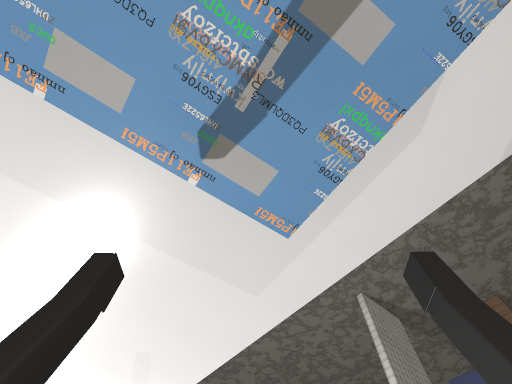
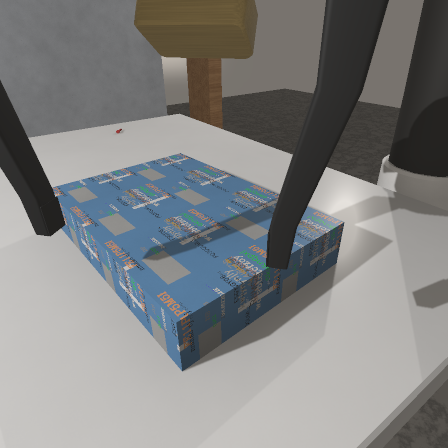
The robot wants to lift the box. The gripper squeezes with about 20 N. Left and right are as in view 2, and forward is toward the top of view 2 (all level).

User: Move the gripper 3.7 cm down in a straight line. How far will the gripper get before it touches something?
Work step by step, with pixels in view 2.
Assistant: Path of the gripper's tip: [155, 243] to [163, 303]
Height above the table: 6.7 cm to 3.1 cm
Nothing is in the way.
Answer: All the way
